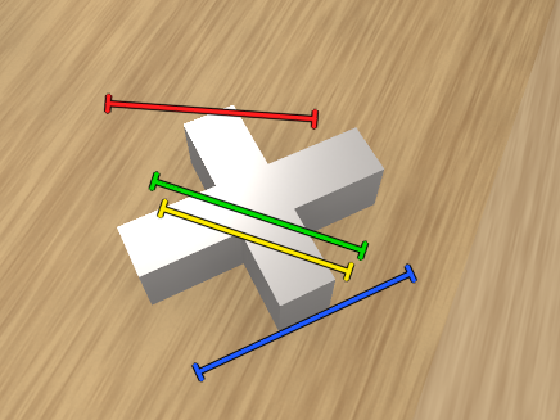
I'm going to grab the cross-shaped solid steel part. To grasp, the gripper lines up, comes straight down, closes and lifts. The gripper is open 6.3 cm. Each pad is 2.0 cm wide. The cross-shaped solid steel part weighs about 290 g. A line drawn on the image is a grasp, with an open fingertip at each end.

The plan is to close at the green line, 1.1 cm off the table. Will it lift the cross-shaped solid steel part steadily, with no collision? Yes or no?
Yes
